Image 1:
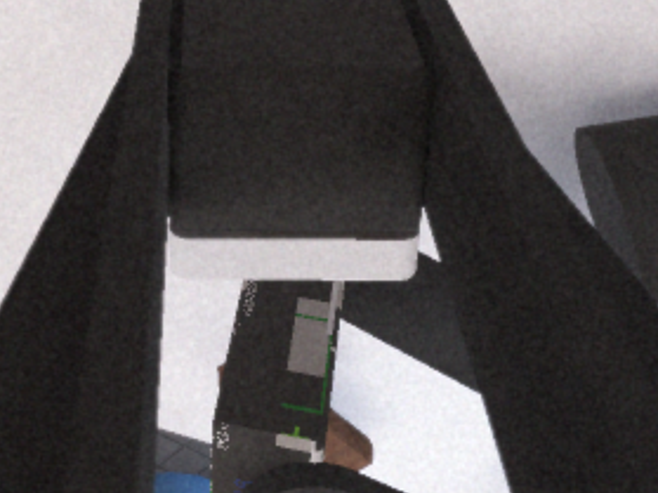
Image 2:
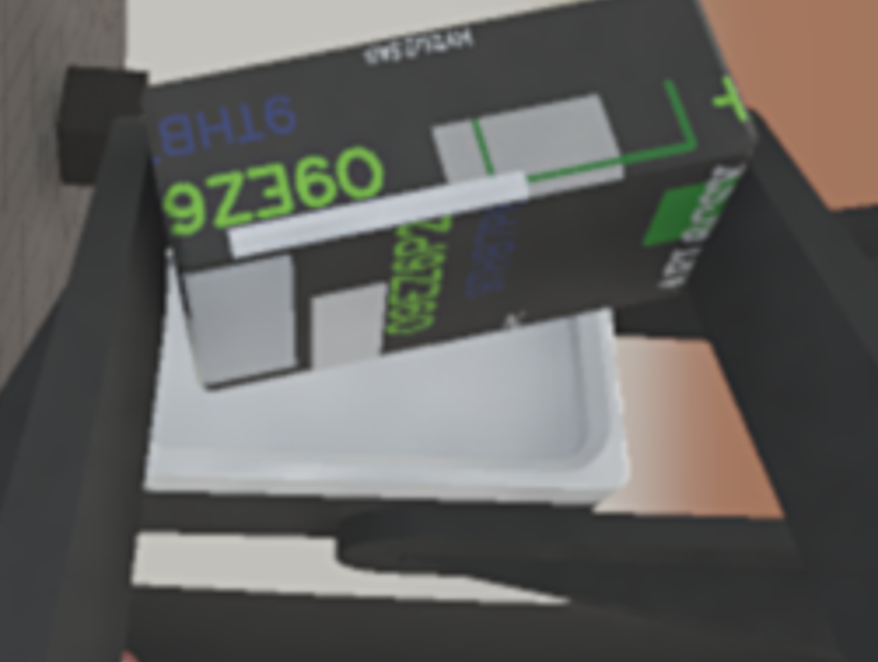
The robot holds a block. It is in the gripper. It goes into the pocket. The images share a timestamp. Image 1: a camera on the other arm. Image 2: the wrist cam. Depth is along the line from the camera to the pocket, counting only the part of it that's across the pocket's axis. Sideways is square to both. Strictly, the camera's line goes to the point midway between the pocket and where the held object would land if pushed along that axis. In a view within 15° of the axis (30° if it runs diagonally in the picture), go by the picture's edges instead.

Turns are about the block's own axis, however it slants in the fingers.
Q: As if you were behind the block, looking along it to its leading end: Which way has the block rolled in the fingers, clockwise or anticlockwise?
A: anticlockwise
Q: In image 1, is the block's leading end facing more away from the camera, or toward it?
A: toward
